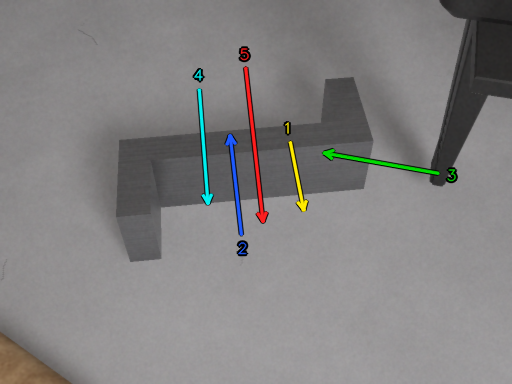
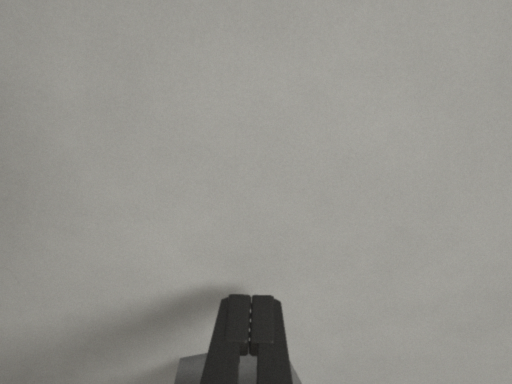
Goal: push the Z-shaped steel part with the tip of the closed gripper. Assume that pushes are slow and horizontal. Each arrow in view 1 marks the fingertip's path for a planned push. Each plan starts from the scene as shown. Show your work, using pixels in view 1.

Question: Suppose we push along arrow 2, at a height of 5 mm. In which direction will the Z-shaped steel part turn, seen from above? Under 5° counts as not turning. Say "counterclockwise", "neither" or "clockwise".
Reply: Center of mass: (246, 165)
Path: (241, 234) to (230, 135)
Looking along the push, its line passes 6 mm left of the center of mass.
Pushing on the left turns it clockwise.
Answer: clockwise

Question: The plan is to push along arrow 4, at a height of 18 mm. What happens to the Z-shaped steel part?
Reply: Center of mass: (246, 165)
Path: (199, 89) to (207, 203)
Looking along the push, its line passes 20 mm right of the center of mass.
Pushing on the right turns it counterclockwise.
Answer: It slides, and turns counterclockwise by about 30° (seen from above).
